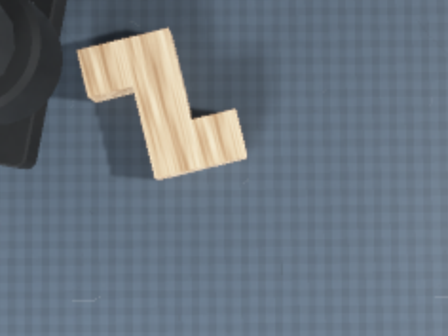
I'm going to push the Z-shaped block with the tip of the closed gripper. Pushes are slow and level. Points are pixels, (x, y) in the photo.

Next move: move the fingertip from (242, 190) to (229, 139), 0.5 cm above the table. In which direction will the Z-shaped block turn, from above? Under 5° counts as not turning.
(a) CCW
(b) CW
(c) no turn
a
